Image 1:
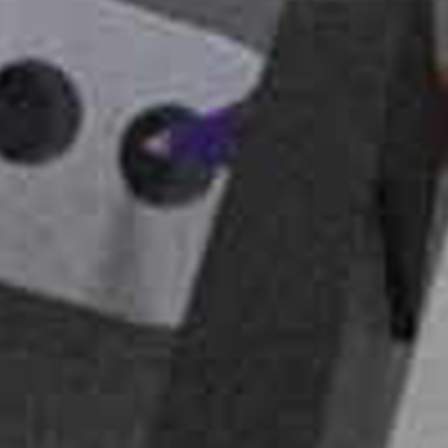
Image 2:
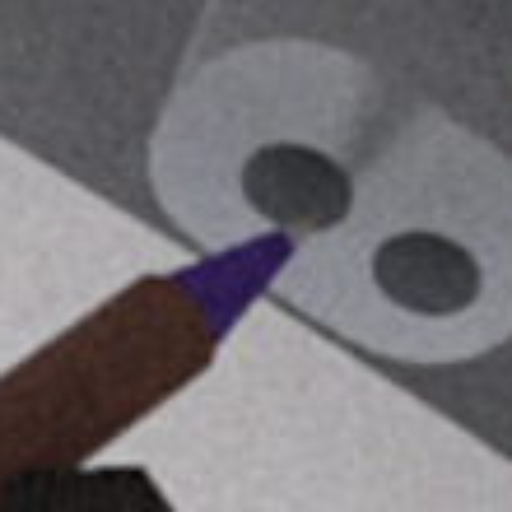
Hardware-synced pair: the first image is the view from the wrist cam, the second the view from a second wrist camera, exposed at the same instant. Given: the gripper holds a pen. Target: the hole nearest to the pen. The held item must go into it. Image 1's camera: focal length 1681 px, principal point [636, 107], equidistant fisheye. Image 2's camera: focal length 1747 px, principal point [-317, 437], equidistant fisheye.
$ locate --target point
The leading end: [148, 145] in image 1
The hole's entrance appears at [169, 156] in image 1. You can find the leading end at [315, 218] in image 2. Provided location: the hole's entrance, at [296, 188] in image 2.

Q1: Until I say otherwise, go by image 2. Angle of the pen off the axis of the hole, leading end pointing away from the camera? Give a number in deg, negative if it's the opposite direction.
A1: -3.3

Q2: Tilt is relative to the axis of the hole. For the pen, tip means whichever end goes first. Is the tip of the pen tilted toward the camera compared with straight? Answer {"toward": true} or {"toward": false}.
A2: {"toward": true}

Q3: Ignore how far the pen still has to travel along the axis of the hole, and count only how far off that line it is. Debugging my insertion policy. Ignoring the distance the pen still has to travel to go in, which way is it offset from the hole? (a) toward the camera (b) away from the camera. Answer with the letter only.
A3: b

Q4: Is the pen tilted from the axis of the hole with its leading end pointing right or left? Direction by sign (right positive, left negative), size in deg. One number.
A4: 27.8
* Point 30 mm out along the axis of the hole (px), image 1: [234, 162]
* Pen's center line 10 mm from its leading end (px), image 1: [208, 139]
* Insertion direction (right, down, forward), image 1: [-0.46, 0.01, 0.89]
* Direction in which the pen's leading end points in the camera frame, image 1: [-0.82, 0.08, 0.57]
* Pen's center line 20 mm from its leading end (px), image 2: [175, 322]
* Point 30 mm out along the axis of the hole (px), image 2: [220, 415]
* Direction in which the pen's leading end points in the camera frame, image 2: [0.80, -0.53, 0.28]
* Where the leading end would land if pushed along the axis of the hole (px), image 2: [318, 206]
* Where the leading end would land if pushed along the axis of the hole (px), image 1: [145, 145]
